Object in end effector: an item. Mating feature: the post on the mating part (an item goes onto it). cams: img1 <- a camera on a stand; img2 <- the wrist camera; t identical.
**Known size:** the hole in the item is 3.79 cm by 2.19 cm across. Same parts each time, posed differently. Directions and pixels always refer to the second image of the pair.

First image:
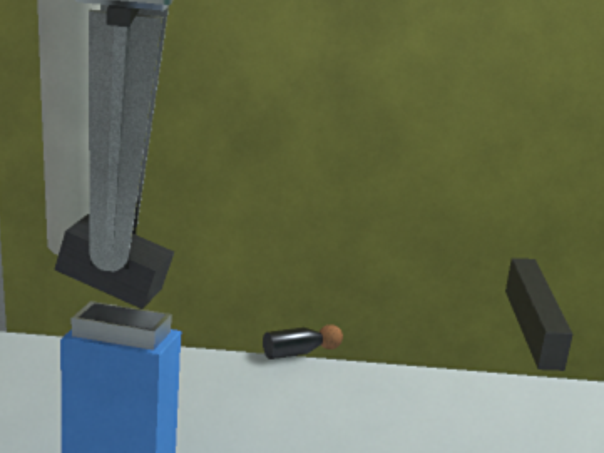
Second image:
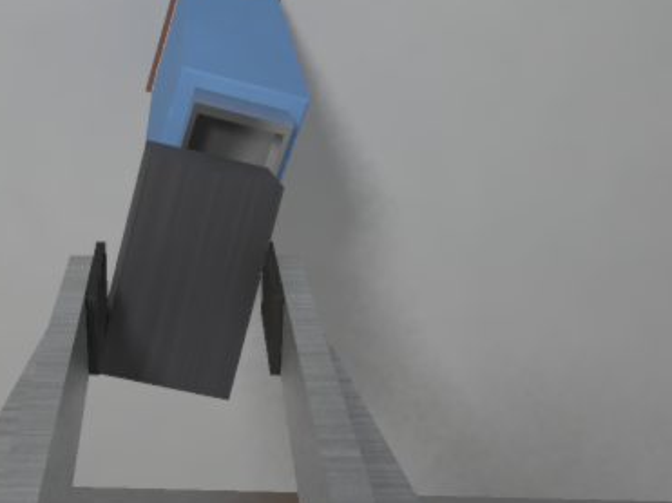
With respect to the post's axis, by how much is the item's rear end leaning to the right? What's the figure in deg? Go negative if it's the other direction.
+4.9

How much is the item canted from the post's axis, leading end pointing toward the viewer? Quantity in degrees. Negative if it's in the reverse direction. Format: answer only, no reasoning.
-15.7

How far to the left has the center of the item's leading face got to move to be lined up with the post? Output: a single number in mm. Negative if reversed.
-8

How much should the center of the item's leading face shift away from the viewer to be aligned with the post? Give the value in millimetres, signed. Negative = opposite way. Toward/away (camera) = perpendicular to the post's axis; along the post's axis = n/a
-6

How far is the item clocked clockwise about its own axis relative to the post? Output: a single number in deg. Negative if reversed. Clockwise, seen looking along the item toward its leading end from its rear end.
-1.0
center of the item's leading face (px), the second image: x=182, y=250
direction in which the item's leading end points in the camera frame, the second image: [-0.07, -0.11, 0.99]

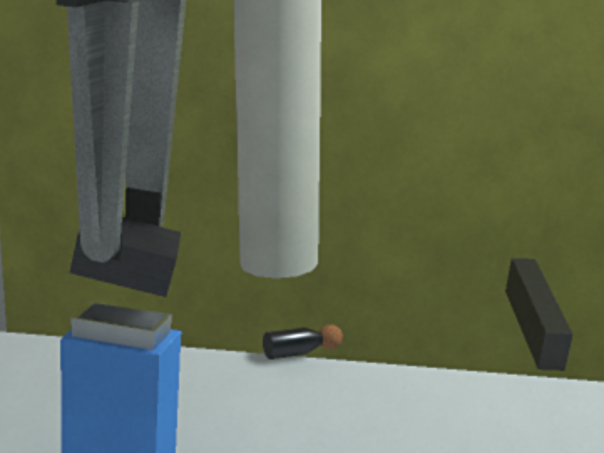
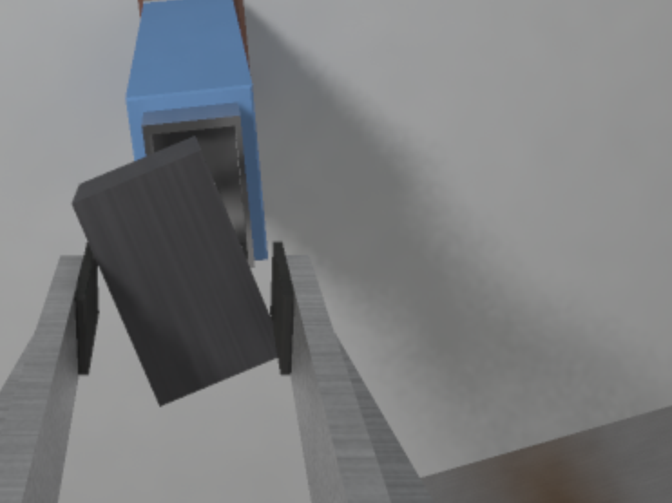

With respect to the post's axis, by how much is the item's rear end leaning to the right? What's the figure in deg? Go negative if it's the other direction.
+2.7

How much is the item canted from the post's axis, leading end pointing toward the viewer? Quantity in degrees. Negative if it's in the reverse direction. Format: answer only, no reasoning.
-14.1

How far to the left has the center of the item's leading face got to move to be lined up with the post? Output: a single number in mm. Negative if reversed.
-5

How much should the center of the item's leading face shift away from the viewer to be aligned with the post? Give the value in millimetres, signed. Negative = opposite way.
-3

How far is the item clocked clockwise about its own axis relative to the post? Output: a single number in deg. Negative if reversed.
-15.7
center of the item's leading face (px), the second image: x=176, y=252
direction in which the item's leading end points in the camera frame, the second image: [-0.04, -0.09, 1.00]

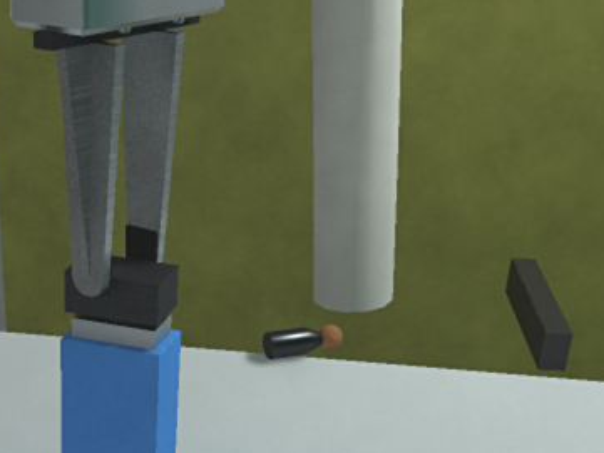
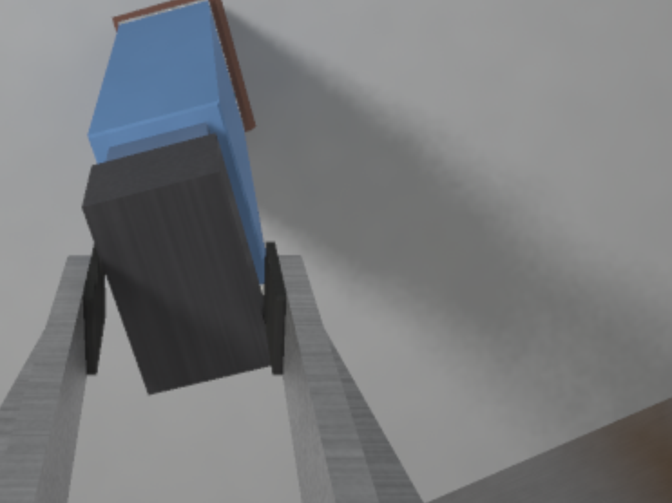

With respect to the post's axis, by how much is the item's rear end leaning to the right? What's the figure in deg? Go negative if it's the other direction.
+0.4

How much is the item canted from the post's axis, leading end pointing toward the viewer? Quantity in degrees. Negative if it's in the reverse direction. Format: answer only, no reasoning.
-0.1

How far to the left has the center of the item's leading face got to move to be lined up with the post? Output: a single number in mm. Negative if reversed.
0

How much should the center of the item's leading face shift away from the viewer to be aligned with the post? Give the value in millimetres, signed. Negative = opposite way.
0

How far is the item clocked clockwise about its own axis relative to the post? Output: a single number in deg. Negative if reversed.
0.0
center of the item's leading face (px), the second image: x=182, y=239
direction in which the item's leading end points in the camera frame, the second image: [-0.01, -0.32, 0.95]

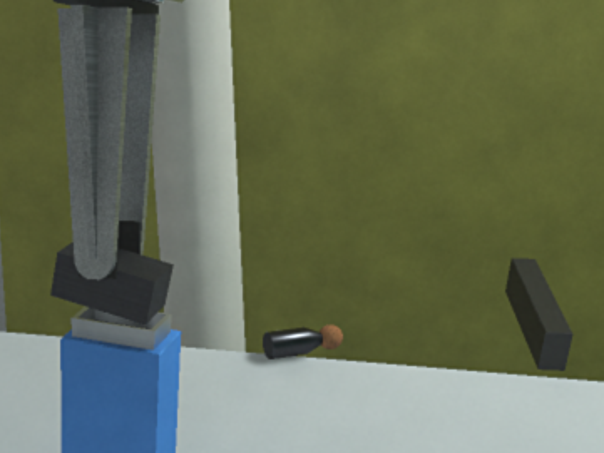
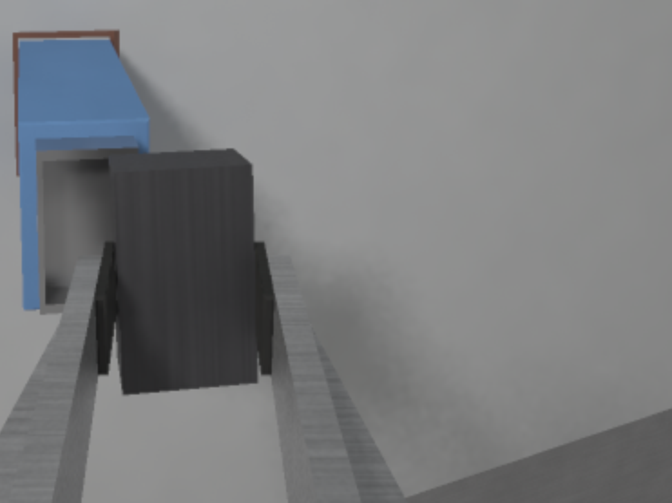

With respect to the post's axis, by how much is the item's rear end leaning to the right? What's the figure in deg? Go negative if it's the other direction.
-0.3

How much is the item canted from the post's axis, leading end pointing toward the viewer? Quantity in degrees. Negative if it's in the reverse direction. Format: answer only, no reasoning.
-9.3

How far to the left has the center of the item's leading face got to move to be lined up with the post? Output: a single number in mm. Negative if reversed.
+16

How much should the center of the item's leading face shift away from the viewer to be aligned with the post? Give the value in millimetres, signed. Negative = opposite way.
-4

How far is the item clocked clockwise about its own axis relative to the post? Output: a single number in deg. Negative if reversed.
-1.7
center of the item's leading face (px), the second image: x=174, y=251
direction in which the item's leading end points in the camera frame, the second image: [-0.13, -0.10, 0.99]

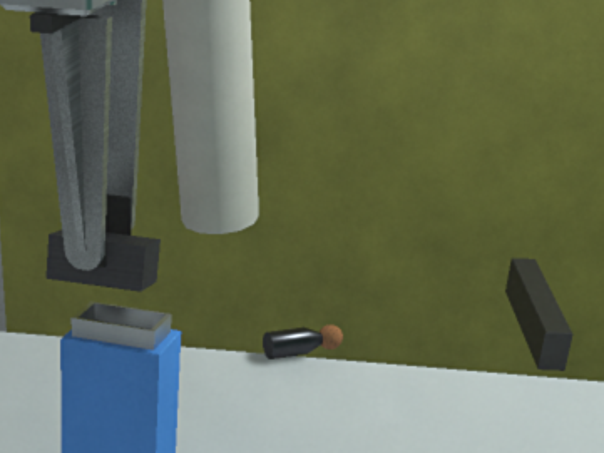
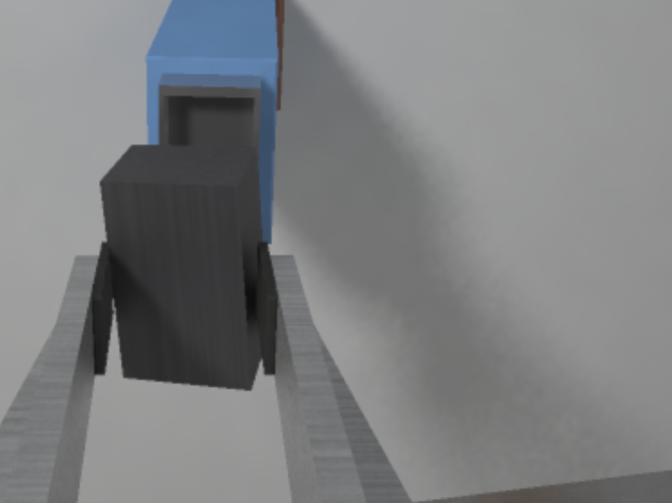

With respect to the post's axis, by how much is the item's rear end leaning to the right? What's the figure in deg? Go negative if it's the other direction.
-10.2

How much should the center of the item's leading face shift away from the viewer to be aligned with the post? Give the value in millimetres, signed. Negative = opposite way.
-9

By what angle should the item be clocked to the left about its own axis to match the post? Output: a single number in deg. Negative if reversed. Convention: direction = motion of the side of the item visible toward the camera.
-4.8
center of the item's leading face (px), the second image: x=201, y=240
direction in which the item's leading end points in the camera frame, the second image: [0.26, -0.31, 0.92]
